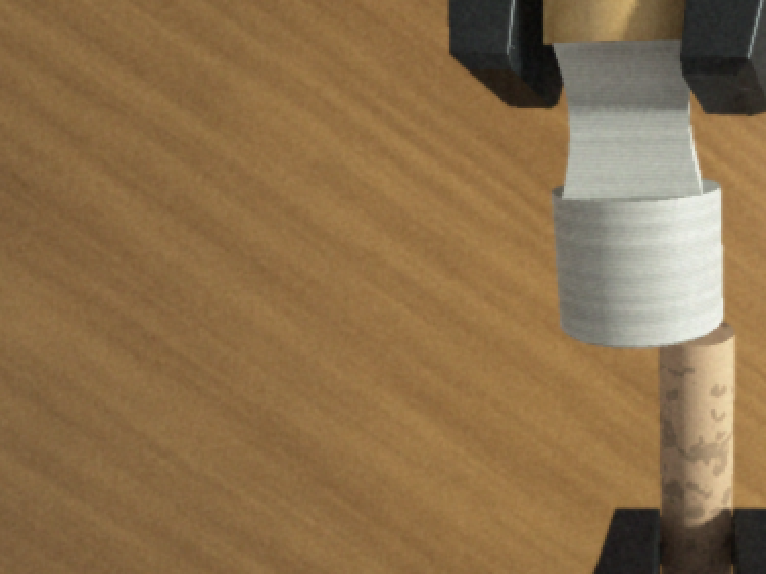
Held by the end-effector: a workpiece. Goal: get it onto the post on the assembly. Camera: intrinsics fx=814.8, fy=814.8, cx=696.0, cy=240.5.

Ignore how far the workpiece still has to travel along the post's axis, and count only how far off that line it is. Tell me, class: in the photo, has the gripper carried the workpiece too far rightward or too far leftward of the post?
It has carried it too far leftward.
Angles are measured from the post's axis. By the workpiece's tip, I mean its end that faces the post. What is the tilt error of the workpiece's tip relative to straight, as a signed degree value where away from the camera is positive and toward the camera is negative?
-3°
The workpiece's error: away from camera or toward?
Toward the camera.
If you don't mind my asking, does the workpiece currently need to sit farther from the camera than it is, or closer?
farther
